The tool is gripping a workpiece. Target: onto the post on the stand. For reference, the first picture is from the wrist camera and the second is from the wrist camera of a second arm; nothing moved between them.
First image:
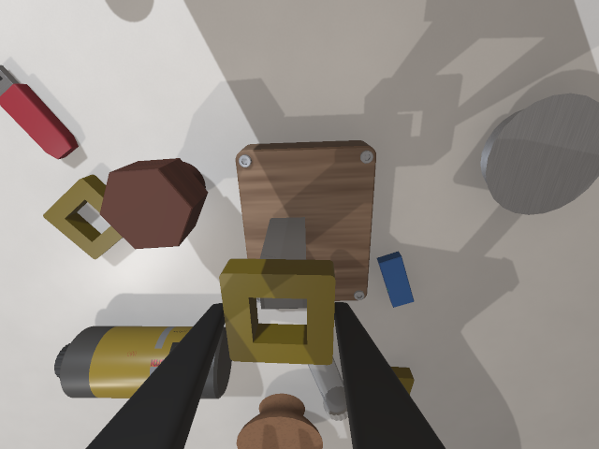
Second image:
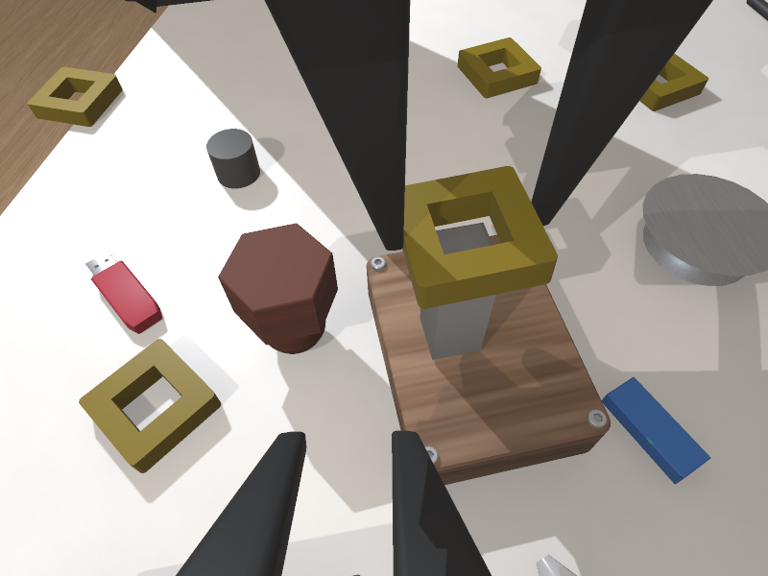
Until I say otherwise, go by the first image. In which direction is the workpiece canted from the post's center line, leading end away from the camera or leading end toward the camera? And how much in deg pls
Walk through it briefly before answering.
If it were straight, the workpiece would be seen about 39° from end-on
It's seen about 37° from end-on
Its back end leans 39 - 37 = 2° toward the camera, so its leading end points away from the camera
Answer: away, 2°
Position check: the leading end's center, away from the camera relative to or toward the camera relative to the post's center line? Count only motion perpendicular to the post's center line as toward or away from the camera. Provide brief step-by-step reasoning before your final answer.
The first image: leading end at [282, 303], post at [282, 292]
The second image: leading end at [467, 245], post at [464, 246]
Let g be the gap along the axis, d the offset away from the first image's camera, and s the offset to the right in the first image
s ≈ 0.2 mm
In the first image it looks 4.2 mm out along the axis: 0.6 g + 0.8 d = 4.2
In the second image it looks 0.2 mm out along the axis: 0.64 g - 0.74 d + 0.22 s = 0.2
Solving: g = 3.4 mm, d = 2.7 mm
Answer: away
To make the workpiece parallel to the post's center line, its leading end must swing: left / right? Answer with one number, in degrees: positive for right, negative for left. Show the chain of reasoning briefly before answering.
Leading end at [282, 303]
10 mm back along its center line: [279, 320]
If it were straight, that would be at [280, 320]
The difference has a component of 1.6 px left
At about 2.71 px/mm, that's 1.6 / 2.71 = 0.6 mm
Its back end leans asin(0.6 / 10) = 3° that way, so its leading end points right
Answer: -3
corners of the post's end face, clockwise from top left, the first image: [261, 276], [301, 275], [302, 307], [264, 308]
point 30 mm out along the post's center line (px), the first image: [277, 350]
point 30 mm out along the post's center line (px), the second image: [475, 176]
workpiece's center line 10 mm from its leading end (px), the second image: [468, 224]
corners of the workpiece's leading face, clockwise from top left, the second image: [391, 212], [508, 189], [553, 283], [419, 310]
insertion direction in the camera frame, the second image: [0.02, 0.57, 0.82]
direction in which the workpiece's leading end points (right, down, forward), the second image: [0.08, 0.58, 0.81]
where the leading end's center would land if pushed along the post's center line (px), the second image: [466, 252]
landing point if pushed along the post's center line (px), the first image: [282, 297]
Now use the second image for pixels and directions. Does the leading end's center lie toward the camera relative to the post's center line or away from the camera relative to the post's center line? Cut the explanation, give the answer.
toward
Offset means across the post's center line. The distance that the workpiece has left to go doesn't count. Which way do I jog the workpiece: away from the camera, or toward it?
away
